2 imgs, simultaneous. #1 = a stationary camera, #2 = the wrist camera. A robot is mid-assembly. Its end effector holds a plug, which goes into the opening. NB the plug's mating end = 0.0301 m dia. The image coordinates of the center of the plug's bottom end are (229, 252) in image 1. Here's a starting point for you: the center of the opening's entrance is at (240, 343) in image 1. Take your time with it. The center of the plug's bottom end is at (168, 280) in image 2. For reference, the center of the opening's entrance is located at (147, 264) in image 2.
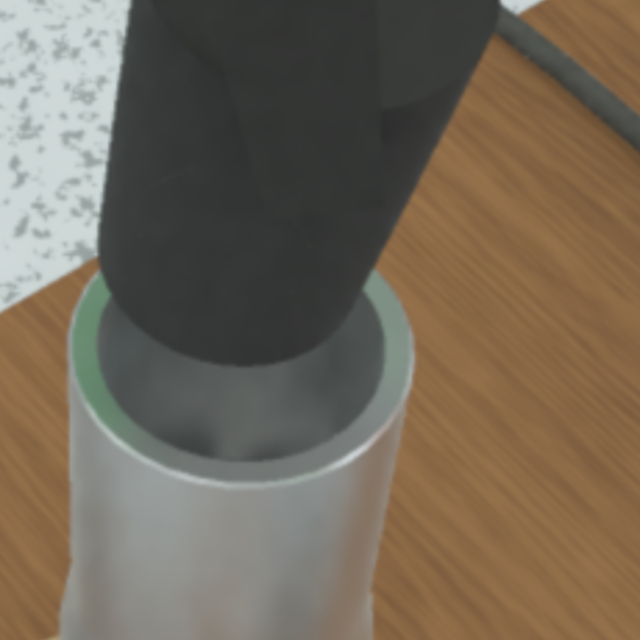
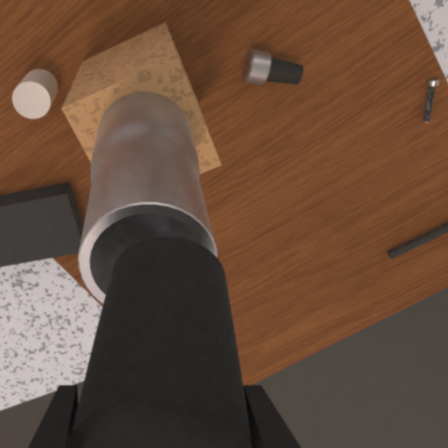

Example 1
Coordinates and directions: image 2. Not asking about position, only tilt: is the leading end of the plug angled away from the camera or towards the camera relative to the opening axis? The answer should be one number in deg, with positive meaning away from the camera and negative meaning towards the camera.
-7
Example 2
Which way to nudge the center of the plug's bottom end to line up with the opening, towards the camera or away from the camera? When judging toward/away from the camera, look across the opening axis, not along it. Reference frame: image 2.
away
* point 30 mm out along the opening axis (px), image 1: (257, 149)
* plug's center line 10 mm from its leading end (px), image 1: (248, 195)
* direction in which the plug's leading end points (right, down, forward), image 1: [-0.09, 0.47, 0.88]
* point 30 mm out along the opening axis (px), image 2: (150, 347)
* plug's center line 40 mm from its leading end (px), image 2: (160, 438)
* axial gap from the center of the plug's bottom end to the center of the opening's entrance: 9 mm
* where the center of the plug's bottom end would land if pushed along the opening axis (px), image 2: (166, 259)
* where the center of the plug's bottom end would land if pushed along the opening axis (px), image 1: (225, 308)
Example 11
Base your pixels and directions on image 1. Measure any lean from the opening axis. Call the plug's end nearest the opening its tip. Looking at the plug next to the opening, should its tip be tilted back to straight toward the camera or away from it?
Its tip should be tilted back toward the camera.
